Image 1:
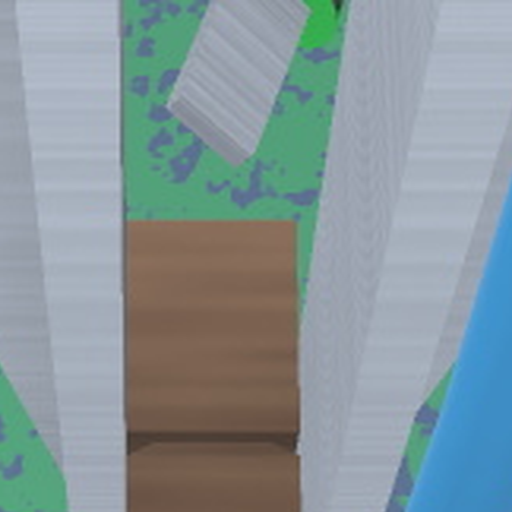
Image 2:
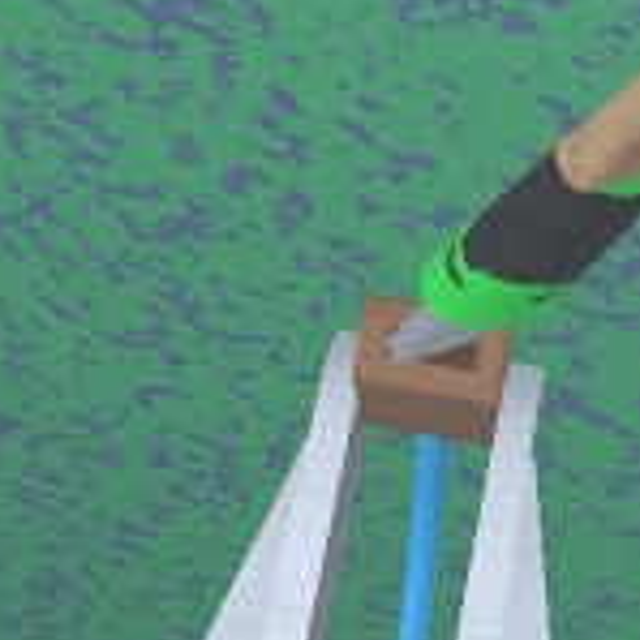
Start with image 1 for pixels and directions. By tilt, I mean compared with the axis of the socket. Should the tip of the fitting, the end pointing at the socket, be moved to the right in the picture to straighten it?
Yes

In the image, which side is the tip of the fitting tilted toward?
Left

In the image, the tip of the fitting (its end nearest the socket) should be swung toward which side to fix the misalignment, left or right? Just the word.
right

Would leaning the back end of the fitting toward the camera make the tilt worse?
No

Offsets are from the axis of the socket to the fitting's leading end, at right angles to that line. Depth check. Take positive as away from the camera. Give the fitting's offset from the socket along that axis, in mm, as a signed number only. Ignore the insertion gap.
-1.3
